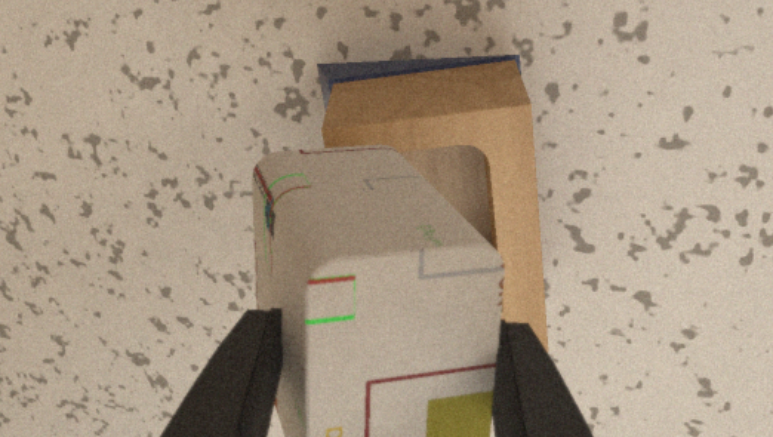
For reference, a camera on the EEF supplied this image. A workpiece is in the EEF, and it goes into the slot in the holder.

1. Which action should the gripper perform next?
Swing the workpiece's back end 18° left and 5° away from the camera, pivoting on its leading end. Turn it 10° counterclockwise, as seen from its back end. Shift the workpiece 27 mm right and 13 mm away from the camera. Then push it straight in.
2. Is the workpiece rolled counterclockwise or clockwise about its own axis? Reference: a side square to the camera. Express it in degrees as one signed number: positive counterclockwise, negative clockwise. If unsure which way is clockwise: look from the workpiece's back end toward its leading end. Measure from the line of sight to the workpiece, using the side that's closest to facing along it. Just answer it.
-26
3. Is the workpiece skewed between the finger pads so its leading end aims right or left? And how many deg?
left, 18°
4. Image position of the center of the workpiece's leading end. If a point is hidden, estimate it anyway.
[329, 258]
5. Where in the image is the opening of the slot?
[428, 245]
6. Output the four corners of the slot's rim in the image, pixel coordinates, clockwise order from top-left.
[345, 158], [487, 141], [504, 325], [376, 338]
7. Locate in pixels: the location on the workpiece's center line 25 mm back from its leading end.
[354, 304]
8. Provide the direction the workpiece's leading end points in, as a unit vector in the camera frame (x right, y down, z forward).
[-0.27, -0.37, 0.89]
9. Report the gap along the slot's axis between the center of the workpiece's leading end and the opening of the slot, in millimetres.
34 mm
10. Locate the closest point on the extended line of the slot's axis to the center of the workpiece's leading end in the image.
[430, 308]
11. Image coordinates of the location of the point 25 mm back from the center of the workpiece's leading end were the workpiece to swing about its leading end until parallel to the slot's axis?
[319, 312]
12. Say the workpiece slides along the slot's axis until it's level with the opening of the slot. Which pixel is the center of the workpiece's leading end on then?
[339, 200]
